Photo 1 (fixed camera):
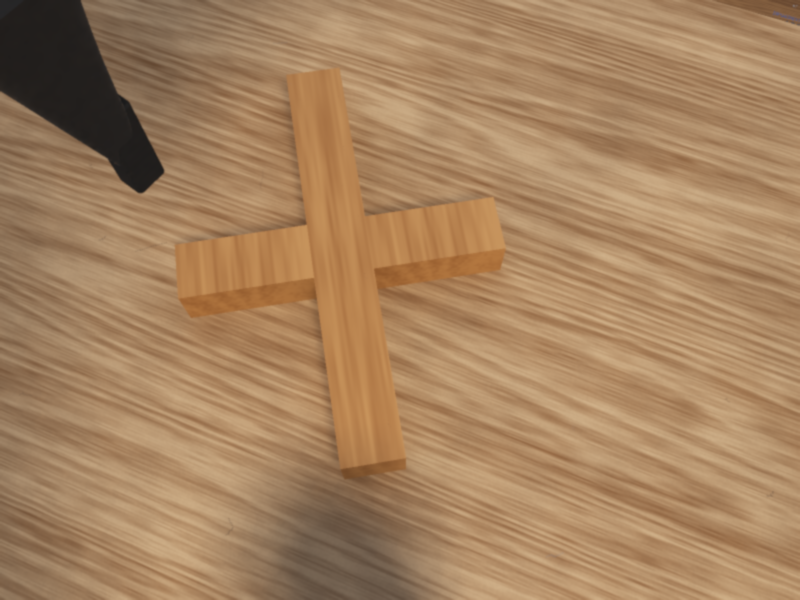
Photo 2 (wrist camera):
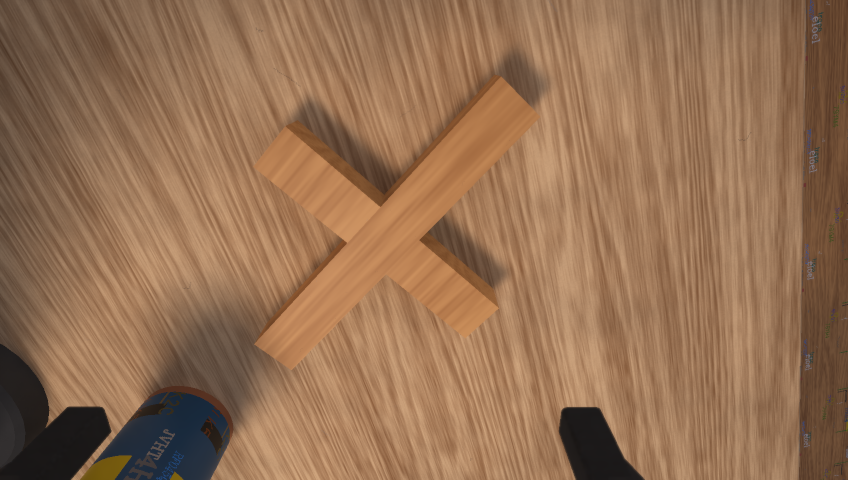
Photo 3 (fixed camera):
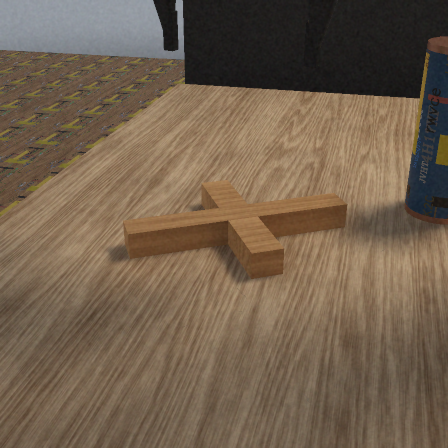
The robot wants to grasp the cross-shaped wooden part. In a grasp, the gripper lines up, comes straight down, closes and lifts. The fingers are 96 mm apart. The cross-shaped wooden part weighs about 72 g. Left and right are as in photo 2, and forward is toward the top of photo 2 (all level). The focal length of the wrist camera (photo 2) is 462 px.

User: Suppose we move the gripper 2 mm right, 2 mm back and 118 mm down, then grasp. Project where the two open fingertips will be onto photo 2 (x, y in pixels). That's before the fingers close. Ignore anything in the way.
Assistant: (281, 233) and (492, 233)

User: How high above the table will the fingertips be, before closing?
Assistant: 15 mm

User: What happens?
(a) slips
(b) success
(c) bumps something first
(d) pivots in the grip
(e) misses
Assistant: b

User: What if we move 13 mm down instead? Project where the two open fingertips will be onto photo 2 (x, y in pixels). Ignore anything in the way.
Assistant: (143, 381) and (546, 381)

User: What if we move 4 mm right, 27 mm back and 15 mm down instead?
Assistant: (185, 459) and (549, 460)

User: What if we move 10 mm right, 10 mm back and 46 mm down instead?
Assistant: (243, 338) and (548, 338)
